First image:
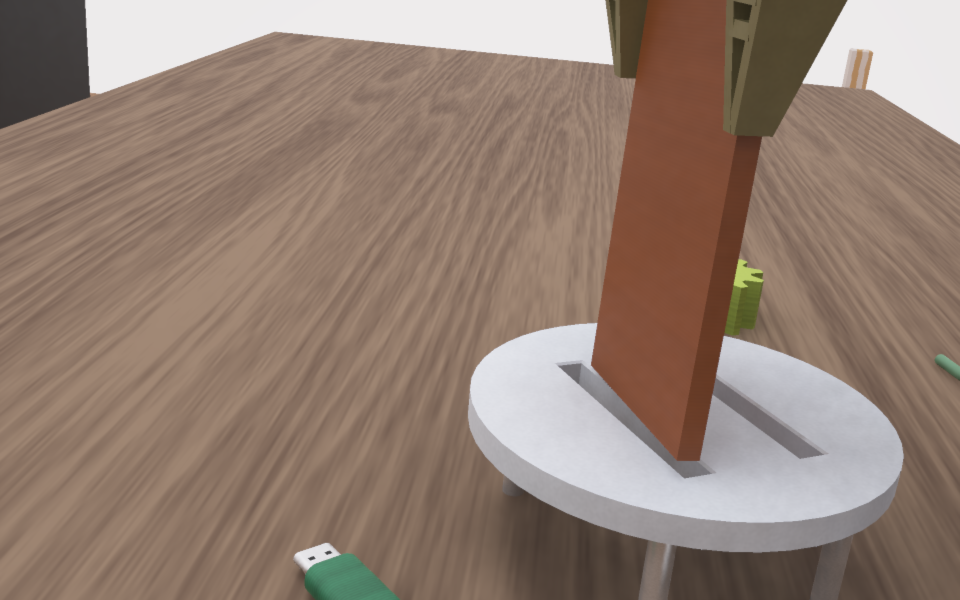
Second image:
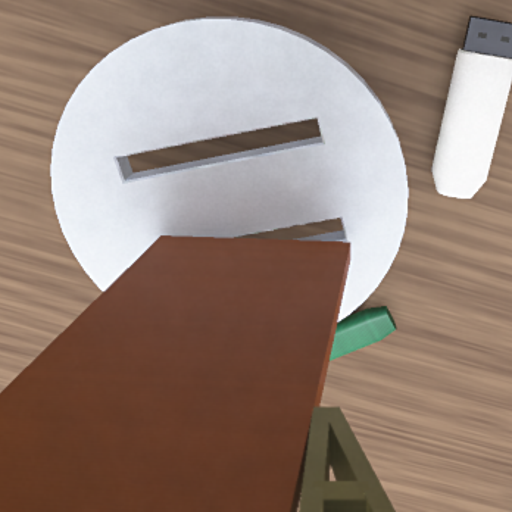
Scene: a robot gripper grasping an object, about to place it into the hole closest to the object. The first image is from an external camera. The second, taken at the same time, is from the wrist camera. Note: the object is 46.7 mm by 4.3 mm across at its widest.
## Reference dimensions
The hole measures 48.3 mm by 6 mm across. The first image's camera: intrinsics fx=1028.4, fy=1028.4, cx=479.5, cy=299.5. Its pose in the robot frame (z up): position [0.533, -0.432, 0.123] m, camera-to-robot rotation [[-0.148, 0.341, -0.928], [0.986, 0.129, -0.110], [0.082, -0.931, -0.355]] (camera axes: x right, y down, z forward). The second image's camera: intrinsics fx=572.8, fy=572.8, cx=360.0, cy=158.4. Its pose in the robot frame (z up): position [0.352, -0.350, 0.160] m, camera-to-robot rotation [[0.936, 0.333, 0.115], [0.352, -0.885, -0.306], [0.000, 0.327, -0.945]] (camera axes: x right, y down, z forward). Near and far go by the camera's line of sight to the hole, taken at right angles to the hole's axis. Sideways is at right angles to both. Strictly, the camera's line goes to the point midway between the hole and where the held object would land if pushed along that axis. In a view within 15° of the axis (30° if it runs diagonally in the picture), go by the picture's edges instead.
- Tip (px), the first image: (639, 408)
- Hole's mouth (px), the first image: (627, 412)
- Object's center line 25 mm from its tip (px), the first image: (660, 285)
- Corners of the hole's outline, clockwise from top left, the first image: (557, 363), (581, 361), (713, 472), (685, 476)
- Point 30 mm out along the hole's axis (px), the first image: (649, 268)
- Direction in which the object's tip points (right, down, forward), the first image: [-0.12, 0.96, 0.27]
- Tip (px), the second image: (255, 246)
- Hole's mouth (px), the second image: (247, 246)
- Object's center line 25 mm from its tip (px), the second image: (224, 298)
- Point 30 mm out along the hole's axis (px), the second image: (219, 318)
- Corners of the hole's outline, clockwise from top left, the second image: (150, 253), (340, 218), (345, 240), (157, 274)
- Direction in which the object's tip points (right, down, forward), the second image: [0.08, -0.27, 0.96]
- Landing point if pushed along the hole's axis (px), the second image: (256, 242)
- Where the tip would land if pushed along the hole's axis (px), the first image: (637, 418)
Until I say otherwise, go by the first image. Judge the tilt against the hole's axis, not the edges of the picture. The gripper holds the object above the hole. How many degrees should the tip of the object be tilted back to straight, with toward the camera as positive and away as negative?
-5°
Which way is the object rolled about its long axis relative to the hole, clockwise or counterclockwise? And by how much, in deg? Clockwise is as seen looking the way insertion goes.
12° clockwise
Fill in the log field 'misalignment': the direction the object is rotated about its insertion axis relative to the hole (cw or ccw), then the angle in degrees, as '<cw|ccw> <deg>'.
cw 12
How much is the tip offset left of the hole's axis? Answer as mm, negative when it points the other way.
-2
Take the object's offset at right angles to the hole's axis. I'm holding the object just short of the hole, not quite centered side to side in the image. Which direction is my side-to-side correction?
Leftward.
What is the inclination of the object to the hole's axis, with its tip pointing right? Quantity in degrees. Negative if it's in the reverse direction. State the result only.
-1
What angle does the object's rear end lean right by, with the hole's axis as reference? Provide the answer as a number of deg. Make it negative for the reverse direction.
+1
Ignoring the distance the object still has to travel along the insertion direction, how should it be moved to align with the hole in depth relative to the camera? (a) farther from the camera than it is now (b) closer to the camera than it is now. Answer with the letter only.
a
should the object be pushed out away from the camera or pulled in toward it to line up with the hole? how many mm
pushed out away from the camera, 2 mm
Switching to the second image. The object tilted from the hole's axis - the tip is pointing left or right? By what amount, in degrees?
5° right
